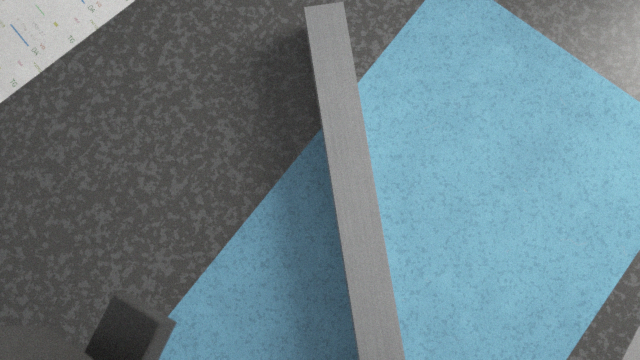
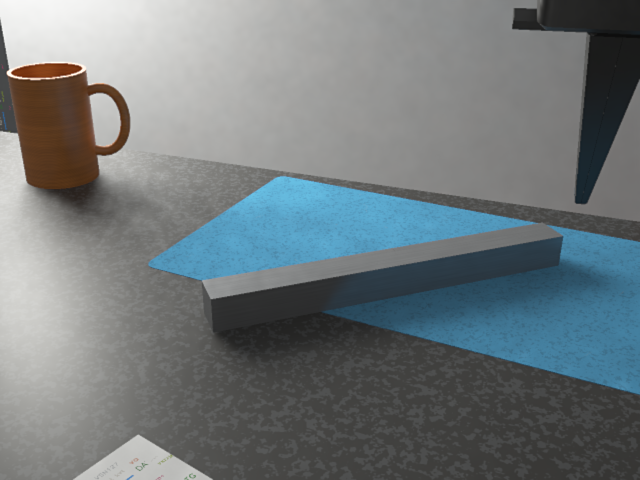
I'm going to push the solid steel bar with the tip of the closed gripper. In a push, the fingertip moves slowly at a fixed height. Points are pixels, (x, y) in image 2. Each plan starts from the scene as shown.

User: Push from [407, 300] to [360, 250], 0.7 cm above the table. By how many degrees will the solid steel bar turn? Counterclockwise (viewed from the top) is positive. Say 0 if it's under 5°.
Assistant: -25

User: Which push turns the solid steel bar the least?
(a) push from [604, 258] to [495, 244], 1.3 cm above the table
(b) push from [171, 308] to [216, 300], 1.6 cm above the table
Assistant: (b)

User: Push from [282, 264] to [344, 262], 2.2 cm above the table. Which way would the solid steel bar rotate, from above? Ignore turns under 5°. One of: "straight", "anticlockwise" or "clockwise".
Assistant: straight

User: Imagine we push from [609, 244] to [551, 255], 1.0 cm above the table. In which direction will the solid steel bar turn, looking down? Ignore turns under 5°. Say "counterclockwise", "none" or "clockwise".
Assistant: none

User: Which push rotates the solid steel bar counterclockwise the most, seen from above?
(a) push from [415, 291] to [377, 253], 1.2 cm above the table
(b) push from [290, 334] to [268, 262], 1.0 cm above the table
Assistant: (a)
